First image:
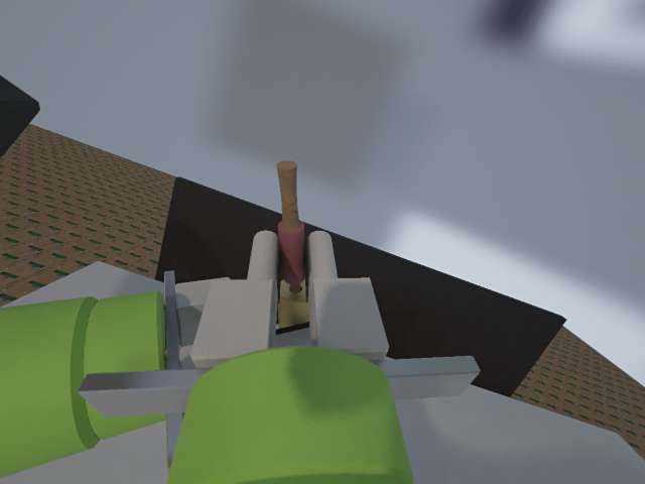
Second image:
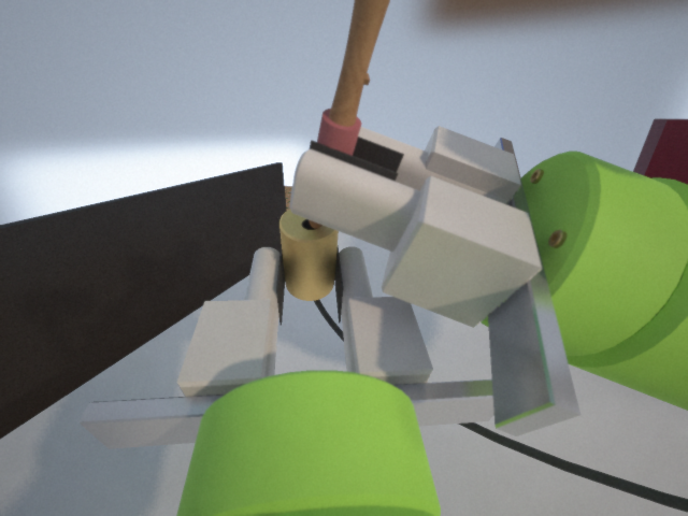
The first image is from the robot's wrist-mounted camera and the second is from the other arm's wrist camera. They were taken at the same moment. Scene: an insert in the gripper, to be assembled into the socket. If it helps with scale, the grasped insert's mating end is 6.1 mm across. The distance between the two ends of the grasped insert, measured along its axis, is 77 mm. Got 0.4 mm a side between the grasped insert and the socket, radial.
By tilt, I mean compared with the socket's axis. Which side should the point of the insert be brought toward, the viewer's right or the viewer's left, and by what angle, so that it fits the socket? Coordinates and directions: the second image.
The viewer's right, 9°

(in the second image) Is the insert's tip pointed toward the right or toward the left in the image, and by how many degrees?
Toward the left, 9°

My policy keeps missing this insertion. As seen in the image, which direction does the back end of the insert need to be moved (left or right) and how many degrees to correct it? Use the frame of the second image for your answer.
Left, 9 degrees

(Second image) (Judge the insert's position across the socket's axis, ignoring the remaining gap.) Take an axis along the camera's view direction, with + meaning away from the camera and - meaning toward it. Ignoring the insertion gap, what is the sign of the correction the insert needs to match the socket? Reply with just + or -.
+

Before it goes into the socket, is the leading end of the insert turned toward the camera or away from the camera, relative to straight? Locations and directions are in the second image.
away

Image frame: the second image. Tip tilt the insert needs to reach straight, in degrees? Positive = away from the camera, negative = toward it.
-6°

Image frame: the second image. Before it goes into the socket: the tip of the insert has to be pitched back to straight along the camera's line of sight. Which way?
Toward the lens

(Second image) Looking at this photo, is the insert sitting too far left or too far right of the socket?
It's sitting too far right.
